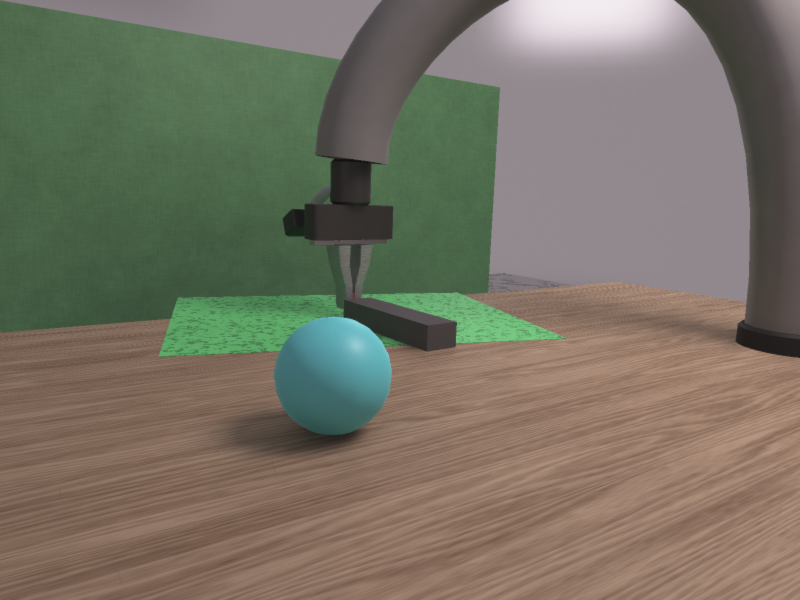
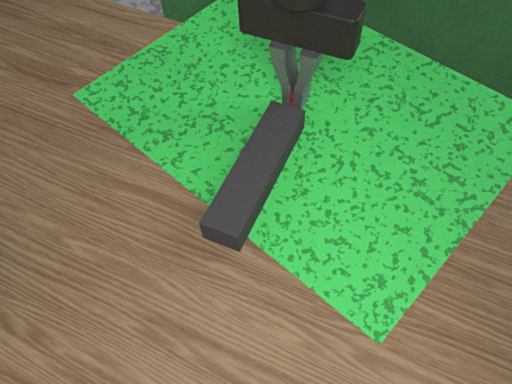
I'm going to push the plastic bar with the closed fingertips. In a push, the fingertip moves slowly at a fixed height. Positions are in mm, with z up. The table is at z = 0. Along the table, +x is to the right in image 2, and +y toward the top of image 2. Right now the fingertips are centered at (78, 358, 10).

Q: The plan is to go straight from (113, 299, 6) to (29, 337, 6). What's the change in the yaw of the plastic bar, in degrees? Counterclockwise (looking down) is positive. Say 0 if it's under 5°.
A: 40
